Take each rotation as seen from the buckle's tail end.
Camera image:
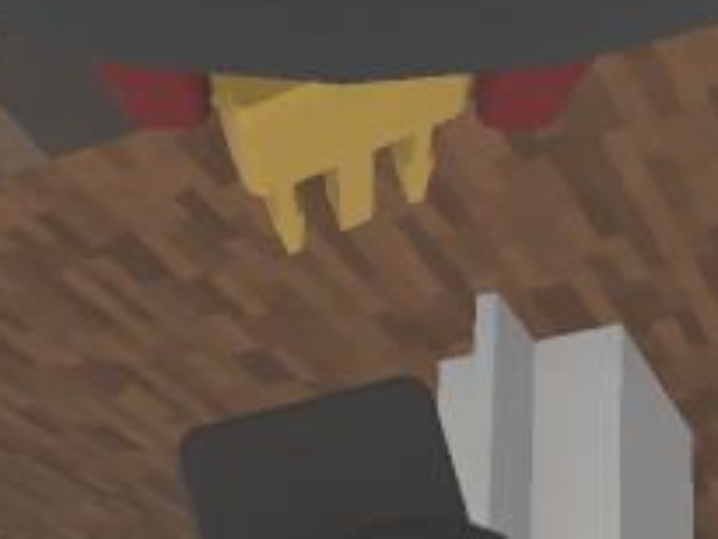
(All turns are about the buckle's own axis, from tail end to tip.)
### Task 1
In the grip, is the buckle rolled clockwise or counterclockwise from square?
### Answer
counterclockwise
